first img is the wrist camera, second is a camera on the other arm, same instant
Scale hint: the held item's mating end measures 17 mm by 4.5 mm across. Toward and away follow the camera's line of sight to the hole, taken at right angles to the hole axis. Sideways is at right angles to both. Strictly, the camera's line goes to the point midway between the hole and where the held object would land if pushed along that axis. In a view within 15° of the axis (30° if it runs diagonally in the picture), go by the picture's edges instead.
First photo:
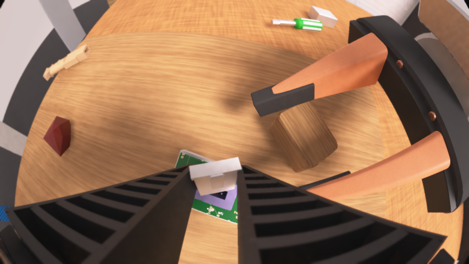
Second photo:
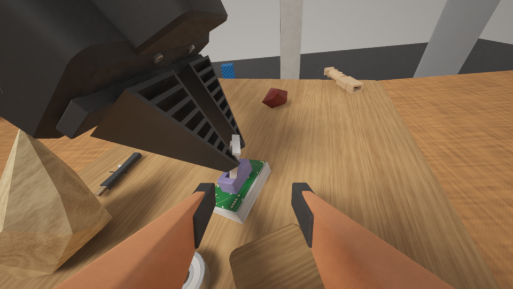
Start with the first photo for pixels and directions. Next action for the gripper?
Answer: Tilt the held item's tail end 3° to the left and 26° toward the bottom of the picture, pivoting on its tip. Turn it 32° clockwise, as seen from its tail end. Move the held item 3.4 mm to the left and 1.5 mm toward the bottom of the picture. Then push it straight in.
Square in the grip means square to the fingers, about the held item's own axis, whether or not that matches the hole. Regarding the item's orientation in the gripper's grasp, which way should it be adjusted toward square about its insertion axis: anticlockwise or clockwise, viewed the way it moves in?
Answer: Clockwise
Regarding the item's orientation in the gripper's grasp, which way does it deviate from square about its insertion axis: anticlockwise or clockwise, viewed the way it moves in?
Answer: Anticlockwise
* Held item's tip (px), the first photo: (216, 188)
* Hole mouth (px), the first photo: (210, 190)
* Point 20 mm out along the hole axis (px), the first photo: (204, 198)
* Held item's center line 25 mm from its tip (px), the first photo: (215, 168)
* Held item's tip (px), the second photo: (232, 169)
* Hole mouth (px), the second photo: (233, 169)
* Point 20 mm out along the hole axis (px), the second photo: (223, 148)
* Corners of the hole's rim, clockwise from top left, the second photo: (236, 161), (241, 162), (229, 178), (224, 177)
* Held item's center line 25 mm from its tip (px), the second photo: (236, 143)
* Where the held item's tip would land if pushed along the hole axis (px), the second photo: (234, 172)
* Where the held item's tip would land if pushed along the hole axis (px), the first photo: (217, 187)
